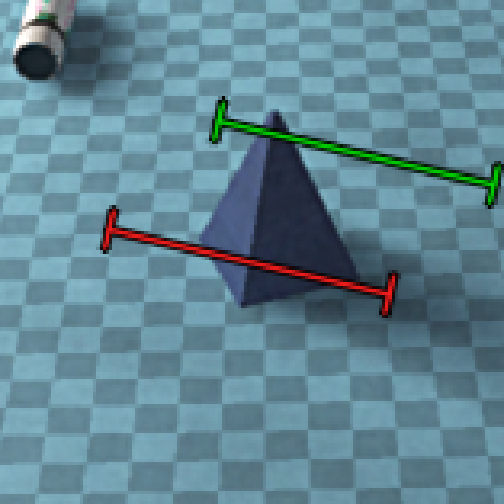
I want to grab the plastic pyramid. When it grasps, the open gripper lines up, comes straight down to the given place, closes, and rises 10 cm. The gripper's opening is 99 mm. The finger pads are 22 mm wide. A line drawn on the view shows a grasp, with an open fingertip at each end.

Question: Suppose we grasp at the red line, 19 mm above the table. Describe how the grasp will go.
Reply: It slips out as the fingers close.
